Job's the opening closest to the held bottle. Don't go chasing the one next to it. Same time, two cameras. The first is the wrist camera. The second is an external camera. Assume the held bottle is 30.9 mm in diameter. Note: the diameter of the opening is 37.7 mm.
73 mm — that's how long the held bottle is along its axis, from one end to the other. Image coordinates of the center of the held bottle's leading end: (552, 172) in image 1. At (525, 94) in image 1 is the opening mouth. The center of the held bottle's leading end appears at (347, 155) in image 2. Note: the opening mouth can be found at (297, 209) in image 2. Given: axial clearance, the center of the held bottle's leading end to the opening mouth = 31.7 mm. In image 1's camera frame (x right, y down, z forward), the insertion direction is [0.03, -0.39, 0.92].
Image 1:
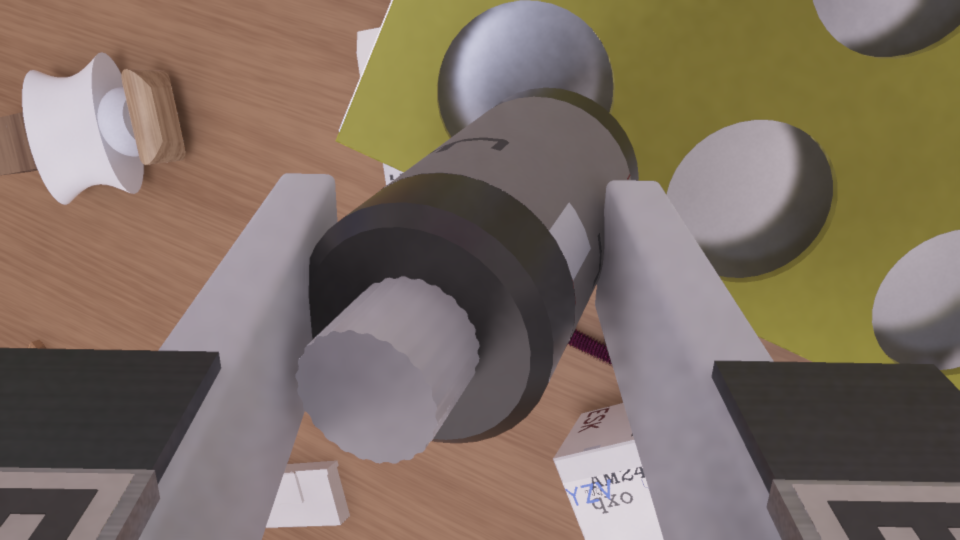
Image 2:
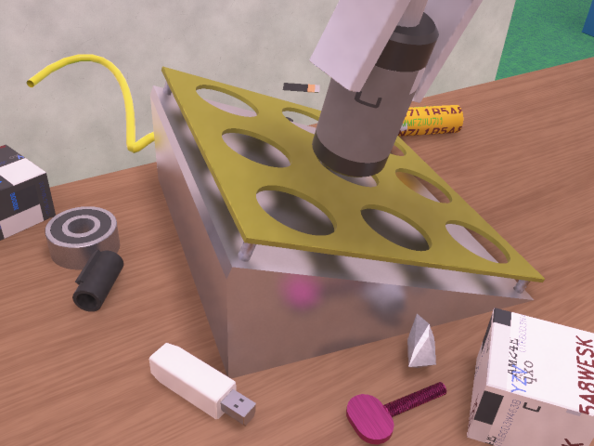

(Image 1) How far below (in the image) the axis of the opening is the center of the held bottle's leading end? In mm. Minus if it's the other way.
8.1

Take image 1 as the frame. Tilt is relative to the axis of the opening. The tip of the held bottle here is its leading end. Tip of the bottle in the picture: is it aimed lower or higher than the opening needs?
higher

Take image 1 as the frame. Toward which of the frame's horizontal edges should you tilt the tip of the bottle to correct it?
Toward the bottom edge

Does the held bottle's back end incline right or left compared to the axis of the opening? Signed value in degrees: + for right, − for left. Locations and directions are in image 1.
-18

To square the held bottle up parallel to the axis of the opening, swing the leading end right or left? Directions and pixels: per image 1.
left
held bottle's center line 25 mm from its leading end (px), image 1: (510, 223)
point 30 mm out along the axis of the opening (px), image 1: (529, 124)
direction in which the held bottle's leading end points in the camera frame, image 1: [0.33, -0.41, 0.85]
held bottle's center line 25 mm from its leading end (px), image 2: (366, 104)
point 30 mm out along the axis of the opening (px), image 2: (325, 149)
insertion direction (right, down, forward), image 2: [-0.39, 0.81, 0.43]
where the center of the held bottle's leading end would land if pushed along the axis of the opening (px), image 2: (316, 219)
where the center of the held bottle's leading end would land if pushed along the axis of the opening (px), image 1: (544, 132)
